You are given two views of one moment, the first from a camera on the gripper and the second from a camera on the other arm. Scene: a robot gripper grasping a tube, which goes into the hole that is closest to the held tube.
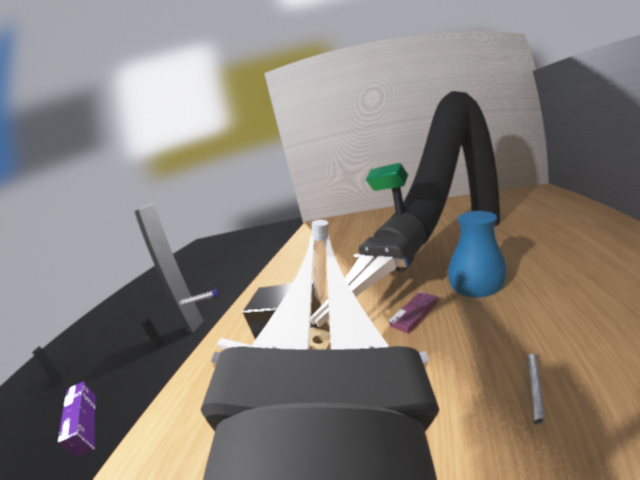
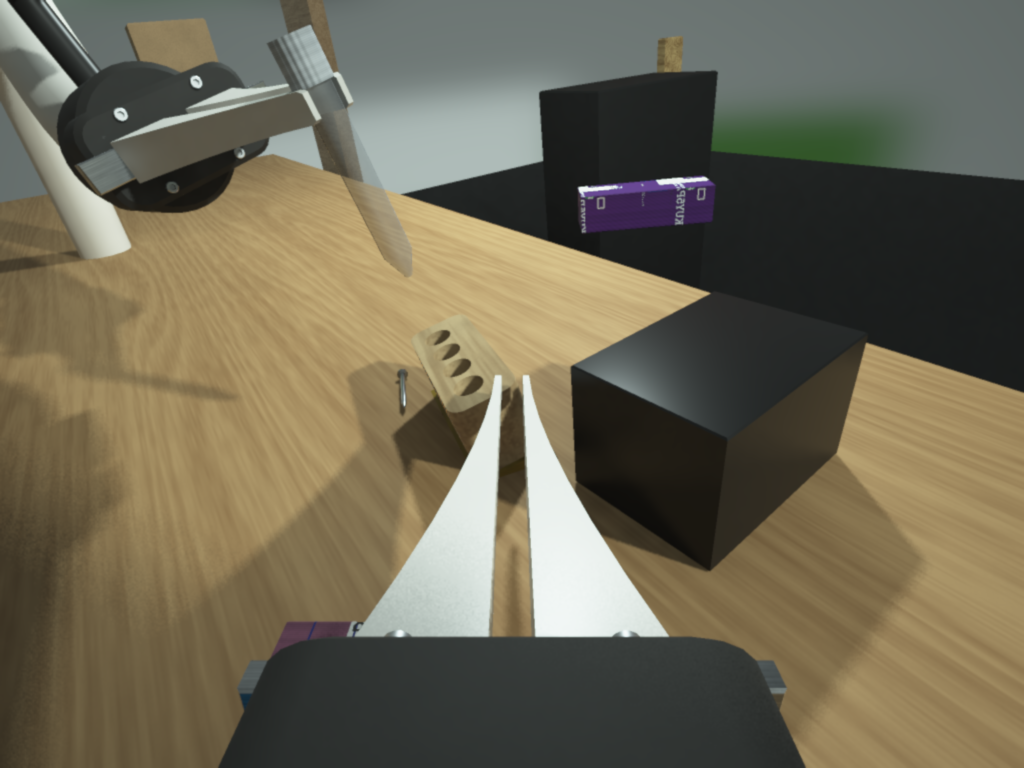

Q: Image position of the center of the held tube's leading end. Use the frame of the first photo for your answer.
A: [319, 300]

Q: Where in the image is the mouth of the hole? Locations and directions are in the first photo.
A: [318, 339]

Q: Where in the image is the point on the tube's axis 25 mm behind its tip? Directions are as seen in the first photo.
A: [319, 277]

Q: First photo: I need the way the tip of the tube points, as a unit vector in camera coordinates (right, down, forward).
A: [0.00, 0.91, 0.41]

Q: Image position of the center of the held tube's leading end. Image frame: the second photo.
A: [409, 275]

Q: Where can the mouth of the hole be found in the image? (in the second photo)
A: [468, 385]

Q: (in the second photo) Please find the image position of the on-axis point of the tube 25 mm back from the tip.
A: [375, 207]

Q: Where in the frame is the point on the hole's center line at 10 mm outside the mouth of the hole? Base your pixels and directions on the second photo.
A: [459, 365]

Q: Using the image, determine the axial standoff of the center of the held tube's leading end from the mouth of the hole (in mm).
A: 51.6 mm

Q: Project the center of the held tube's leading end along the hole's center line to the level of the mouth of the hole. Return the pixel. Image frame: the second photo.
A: [462, 390]

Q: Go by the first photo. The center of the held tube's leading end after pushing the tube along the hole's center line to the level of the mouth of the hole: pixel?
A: [321, 339]

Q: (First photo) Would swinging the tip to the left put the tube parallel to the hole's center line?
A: No

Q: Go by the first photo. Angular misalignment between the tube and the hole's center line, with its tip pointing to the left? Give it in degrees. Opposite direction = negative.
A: 2

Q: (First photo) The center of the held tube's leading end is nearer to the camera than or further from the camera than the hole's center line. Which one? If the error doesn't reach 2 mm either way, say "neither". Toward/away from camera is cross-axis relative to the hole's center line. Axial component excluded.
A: neither
